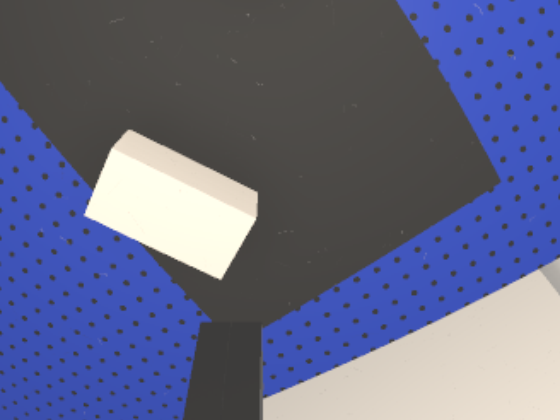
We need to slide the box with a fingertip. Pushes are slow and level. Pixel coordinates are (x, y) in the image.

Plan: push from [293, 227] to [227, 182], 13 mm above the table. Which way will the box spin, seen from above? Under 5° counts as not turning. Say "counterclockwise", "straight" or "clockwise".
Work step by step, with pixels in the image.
In the image, it goes mostly left.
The center of mass is at [173, 203]. Projected to the push's height, it's at [174, 199].
The push's line passes above the center of mass.
Pushing left, above the center of mass, turns it counterclockwise.
Answer: counterclockwise
